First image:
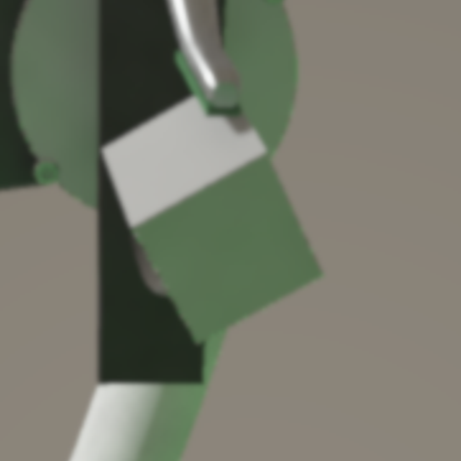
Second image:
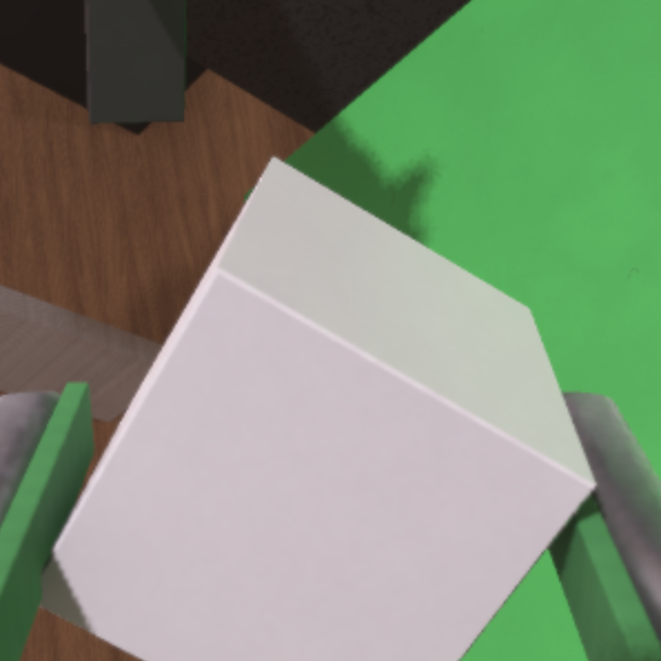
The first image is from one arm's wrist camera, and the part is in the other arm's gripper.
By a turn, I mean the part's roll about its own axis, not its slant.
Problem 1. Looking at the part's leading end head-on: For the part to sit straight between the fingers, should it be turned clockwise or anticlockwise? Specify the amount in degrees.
30° clockwise
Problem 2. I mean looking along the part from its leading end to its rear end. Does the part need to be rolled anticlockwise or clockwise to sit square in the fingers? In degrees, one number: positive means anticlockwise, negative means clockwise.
-30
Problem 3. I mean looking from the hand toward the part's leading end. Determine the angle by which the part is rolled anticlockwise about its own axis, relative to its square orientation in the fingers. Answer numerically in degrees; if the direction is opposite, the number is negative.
-30
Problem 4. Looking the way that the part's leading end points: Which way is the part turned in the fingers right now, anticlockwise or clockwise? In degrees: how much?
30° clockwise
